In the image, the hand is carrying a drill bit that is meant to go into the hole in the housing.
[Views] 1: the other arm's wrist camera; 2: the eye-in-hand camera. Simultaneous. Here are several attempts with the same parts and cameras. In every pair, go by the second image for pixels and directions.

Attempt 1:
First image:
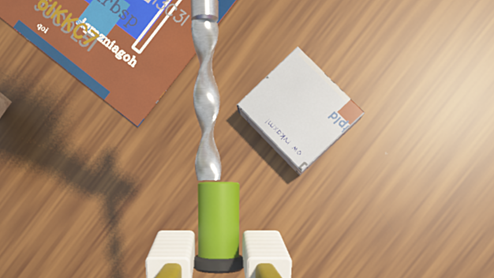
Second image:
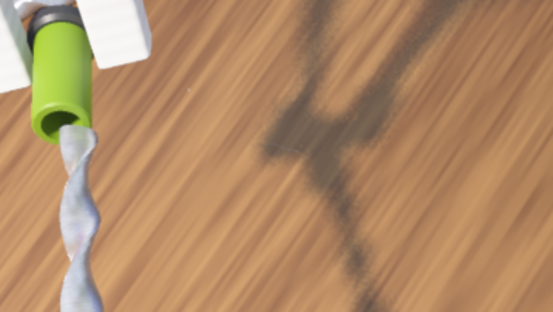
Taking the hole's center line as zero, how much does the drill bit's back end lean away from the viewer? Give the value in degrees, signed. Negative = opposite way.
-1

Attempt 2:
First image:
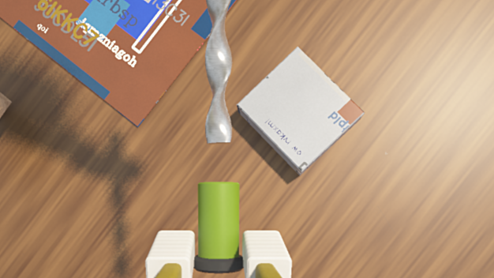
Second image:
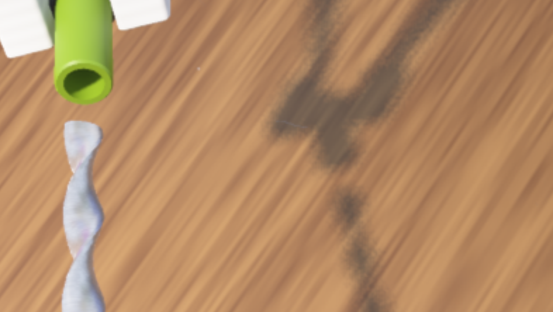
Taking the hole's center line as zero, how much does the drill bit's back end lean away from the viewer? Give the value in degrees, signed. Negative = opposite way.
0

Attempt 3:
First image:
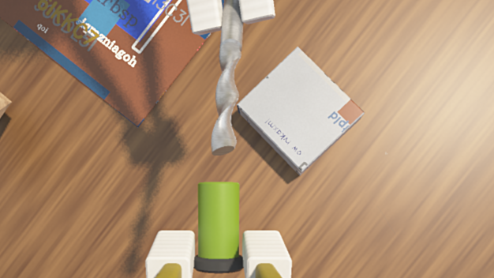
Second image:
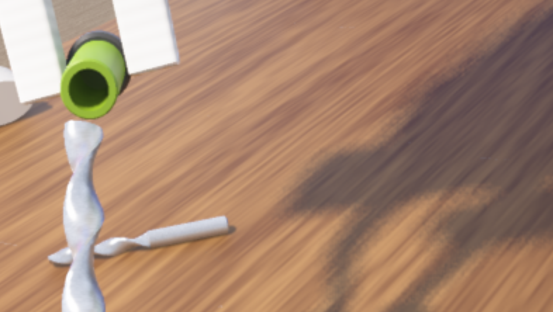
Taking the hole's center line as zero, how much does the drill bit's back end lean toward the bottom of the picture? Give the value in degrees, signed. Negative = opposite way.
33

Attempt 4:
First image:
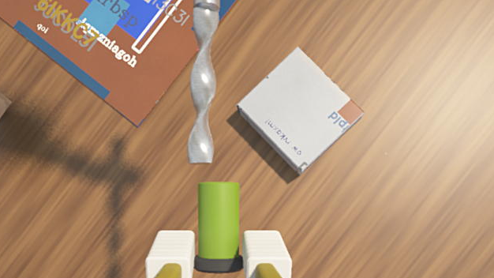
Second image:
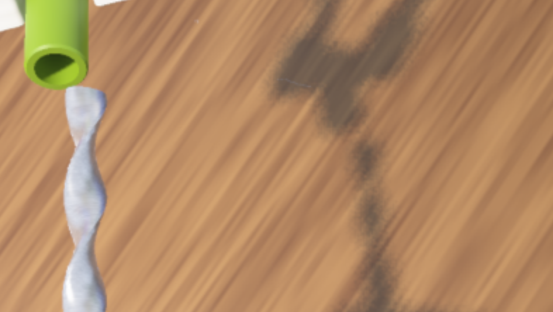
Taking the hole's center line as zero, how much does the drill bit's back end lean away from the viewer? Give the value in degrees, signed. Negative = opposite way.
5
